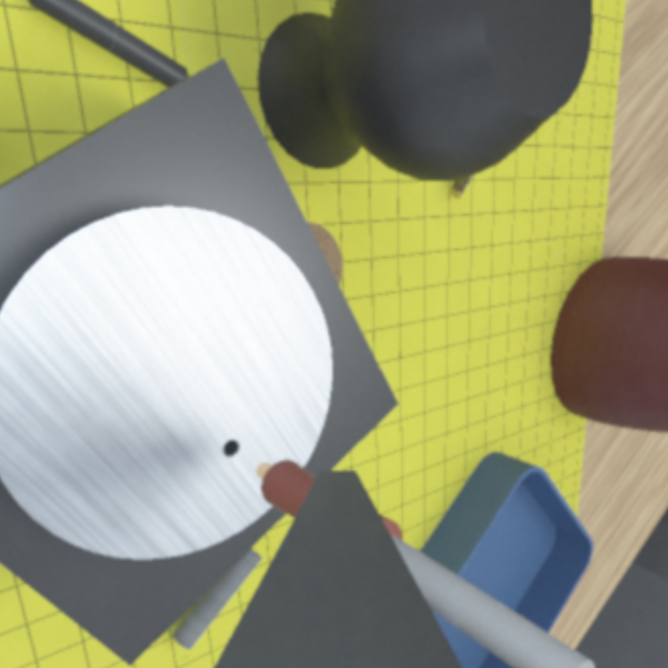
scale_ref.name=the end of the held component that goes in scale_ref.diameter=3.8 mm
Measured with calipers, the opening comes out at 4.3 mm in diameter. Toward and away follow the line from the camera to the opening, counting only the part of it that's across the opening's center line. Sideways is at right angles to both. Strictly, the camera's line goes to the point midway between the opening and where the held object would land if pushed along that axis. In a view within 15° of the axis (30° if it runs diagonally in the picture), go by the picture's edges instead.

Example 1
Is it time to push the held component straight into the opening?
Yes. It's lined up and straight, so push it straight in.
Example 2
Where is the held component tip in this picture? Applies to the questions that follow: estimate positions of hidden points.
(263, 469)
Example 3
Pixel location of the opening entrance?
(231, 448)
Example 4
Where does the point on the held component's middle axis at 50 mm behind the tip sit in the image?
(423, 578)
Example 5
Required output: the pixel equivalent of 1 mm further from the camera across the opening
3.6
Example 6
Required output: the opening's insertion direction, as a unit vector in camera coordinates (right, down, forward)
[-0.58, -0.23, 0.78]
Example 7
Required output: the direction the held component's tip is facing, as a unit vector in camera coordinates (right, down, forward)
[-0.58, -0.23, 0.78]
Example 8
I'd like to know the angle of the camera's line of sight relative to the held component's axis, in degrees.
36 deg
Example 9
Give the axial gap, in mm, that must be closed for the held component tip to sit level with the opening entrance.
15.9 mm
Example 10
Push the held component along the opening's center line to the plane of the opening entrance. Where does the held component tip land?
(231, 448)
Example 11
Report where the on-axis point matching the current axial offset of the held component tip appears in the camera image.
(263, 469)
